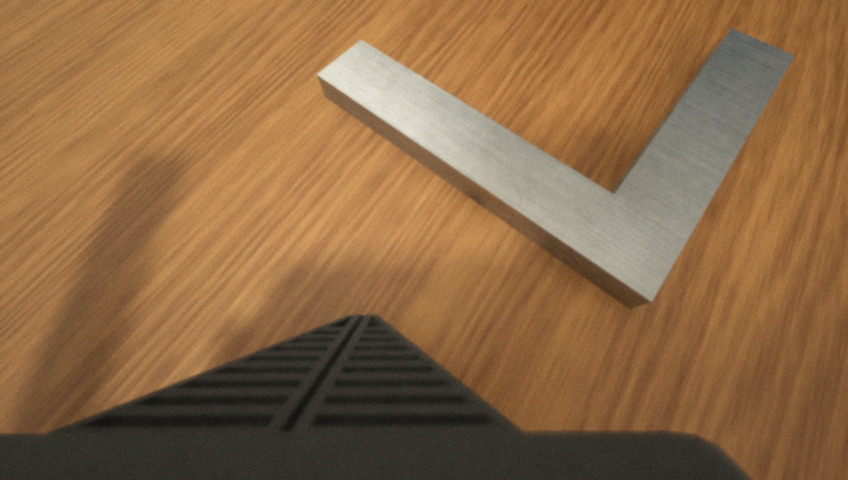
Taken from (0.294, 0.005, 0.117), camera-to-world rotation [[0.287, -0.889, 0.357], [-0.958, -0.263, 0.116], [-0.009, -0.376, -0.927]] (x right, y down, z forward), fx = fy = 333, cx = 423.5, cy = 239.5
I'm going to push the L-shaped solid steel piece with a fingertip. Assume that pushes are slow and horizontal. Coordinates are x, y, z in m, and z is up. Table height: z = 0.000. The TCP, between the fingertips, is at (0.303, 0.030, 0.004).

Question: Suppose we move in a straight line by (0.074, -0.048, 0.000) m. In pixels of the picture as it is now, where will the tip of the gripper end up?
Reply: (544, 176)

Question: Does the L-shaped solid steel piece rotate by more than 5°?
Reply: No.

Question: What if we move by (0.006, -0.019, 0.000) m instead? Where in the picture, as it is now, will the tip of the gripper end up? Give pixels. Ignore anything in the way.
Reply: (424, 322)
